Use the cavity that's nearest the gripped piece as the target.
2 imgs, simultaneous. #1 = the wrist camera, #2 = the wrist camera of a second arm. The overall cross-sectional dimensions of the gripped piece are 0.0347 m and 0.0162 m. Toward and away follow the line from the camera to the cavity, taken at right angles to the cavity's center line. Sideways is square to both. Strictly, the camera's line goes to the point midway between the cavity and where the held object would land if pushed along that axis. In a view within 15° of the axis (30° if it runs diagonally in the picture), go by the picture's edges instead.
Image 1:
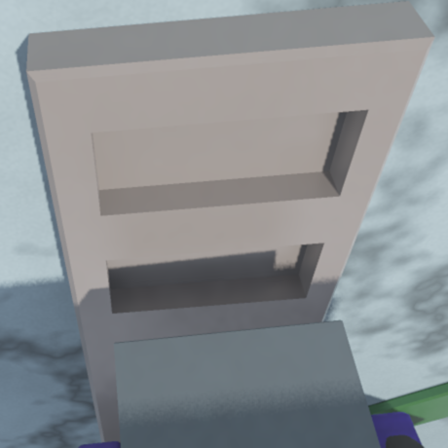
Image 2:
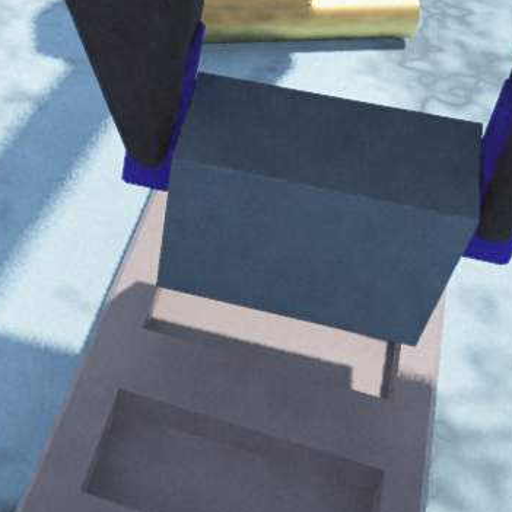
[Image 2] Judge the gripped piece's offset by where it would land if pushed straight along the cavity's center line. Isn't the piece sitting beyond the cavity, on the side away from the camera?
No

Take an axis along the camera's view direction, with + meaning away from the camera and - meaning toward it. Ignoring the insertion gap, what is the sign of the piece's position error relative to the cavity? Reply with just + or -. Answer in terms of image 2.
-

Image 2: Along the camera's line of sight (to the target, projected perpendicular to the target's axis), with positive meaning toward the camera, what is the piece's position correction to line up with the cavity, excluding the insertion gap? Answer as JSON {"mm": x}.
{"mm": -1}

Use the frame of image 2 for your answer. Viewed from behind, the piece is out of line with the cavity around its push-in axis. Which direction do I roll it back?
Clockwise

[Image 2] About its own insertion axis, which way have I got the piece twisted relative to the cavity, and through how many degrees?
Counterclockwise, through 3.1 degrees.

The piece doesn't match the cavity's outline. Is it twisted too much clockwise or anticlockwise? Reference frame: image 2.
anticlockwise

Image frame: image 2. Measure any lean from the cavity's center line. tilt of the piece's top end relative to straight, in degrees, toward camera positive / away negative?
+8.0°

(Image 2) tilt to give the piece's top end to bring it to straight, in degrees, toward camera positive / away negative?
-8.0°
